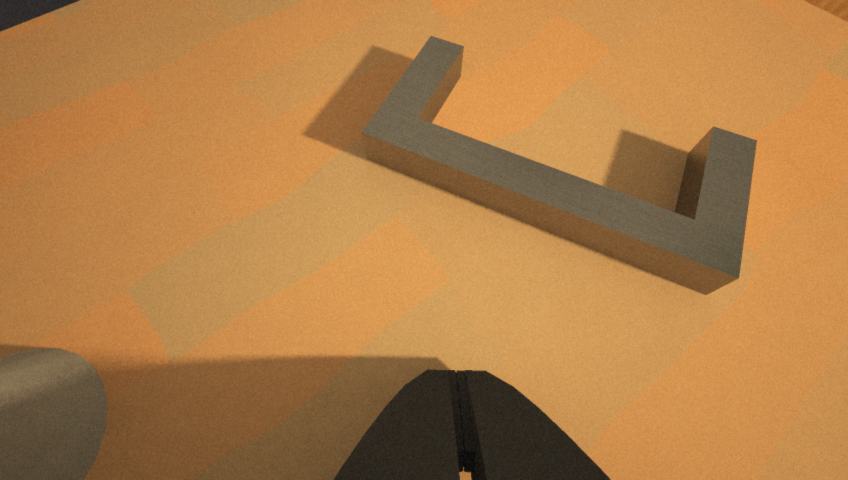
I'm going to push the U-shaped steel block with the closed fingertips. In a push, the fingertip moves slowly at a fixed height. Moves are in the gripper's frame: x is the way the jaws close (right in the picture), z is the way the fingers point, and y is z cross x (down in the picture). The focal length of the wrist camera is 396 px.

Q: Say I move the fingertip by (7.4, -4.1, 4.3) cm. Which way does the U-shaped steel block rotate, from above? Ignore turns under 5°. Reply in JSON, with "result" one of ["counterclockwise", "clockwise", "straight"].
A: {"result": "counterclockwise"}

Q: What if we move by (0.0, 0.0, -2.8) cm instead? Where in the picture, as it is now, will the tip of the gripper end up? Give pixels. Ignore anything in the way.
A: (463, 454)
